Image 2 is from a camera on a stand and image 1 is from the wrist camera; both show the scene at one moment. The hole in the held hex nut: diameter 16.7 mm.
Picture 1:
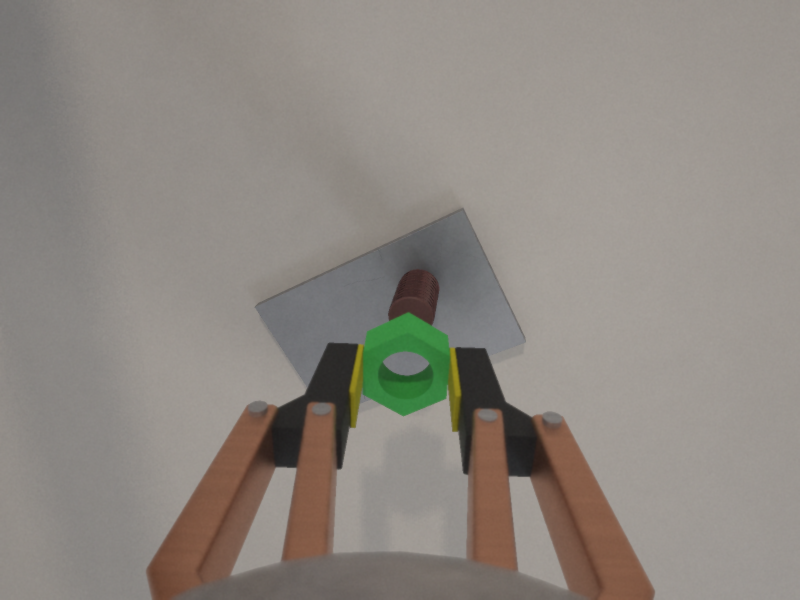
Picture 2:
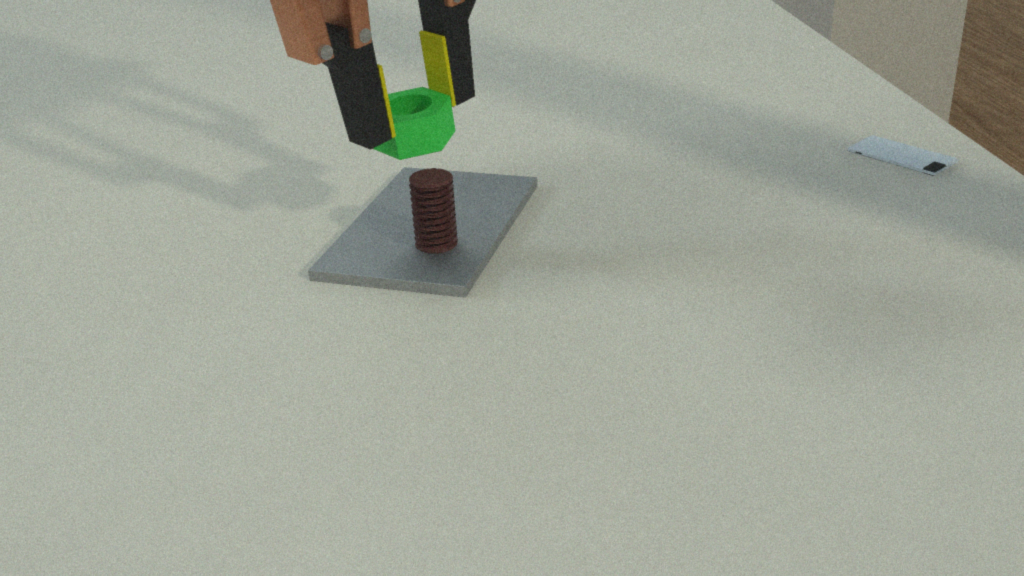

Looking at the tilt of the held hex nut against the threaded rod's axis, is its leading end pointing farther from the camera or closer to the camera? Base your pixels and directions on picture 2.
Farther
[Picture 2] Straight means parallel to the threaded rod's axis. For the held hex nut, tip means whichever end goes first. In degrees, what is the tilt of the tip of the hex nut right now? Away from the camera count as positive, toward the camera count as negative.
+4°
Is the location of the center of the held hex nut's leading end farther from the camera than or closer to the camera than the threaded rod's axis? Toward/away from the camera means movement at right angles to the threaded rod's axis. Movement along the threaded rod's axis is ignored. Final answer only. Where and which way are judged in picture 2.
Farther
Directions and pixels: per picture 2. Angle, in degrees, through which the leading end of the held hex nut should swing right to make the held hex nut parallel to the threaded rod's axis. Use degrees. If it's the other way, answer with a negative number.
-5
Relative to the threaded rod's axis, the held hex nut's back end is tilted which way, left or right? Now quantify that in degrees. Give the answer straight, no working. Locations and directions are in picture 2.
Left, 5°
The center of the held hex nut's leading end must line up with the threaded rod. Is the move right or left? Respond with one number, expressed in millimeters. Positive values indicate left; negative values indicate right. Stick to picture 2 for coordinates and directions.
-4.5
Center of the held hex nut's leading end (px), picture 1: (406, 353)
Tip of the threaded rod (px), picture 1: (410, 318)
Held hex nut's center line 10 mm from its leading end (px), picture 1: (405, 369)
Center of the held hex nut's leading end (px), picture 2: (414, 140)
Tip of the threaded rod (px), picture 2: (430, 176)
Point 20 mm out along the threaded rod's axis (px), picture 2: (425, 122)
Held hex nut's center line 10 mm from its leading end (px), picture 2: (409, 114)
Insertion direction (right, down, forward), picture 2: [0.04, 0.87, 0.49]
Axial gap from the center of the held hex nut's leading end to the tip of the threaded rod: 11.7 mm
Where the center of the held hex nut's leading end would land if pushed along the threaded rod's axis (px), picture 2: (417, 171)
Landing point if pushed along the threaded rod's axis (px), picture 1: (410, 336)
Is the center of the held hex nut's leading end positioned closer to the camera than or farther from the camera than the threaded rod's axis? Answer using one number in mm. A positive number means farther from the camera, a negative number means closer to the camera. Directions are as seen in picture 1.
6.7
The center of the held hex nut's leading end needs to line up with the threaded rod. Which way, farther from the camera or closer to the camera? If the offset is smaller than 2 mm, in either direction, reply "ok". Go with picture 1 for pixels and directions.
Closer
